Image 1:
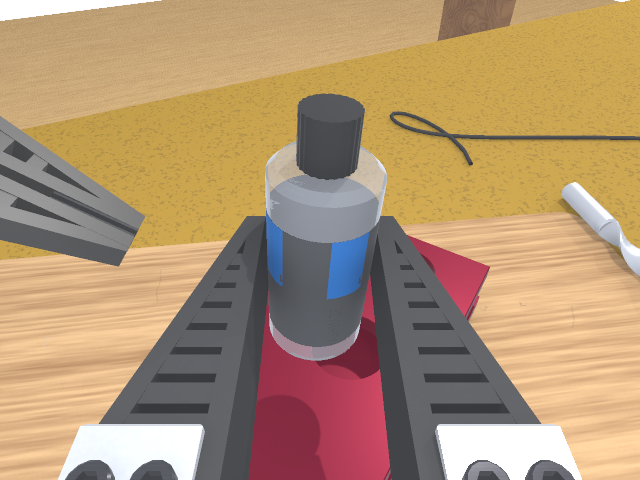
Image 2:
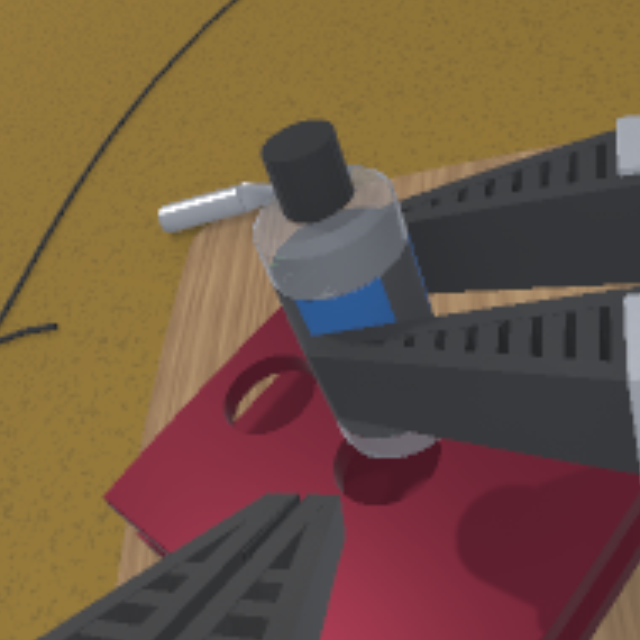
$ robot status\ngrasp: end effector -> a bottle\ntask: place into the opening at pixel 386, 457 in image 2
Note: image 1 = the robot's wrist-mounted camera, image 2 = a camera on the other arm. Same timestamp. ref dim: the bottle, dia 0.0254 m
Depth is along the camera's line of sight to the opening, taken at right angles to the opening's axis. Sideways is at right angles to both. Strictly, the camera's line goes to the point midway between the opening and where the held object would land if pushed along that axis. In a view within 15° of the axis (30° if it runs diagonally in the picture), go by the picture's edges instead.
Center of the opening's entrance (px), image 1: [349, 344]
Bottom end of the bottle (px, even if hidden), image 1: [314, 326]
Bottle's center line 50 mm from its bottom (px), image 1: [325, 178]
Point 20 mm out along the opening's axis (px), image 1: [352, 308]
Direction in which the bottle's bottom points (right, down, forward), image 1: [-0.06, 0.75, 0.66]
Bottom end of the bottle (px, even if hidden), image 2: [403, 415]
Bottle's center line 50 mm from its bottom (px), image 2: [325, 219]
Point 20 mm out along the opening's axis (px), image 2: [360, 406]
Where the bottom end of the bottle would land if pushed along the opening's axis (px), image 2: [440, 495]
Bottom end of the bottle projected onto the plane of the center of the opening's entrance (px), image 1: [315, 382]

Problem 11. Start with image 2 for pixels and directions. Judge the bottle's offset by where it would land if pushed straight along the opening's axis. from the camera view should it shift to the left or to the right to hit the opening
to the left

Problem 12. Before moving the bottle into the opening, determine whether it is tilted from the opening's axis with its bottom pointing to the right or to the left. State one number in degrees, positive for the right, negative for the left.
-1

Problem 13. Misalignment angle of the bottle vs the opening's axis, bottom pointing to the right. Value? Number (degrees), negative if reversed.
-1

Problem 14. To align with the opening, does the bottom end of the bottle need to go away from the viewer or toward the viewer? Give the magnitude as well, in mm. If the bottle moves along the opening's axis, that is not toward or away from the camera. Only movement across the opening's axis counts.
Away, 17.8 mm

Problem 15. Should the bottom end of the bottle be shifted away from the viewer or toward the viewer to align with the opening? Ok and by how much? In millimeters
Away, 17.8 mm

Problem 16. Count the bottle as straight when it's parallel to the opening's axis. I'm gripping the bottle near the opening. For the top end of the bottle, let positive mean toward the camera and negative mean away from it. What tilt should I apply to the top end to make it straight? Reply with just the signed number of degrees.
3

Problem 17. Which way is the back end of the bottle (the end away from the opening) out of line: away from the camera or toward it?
Away from the camera
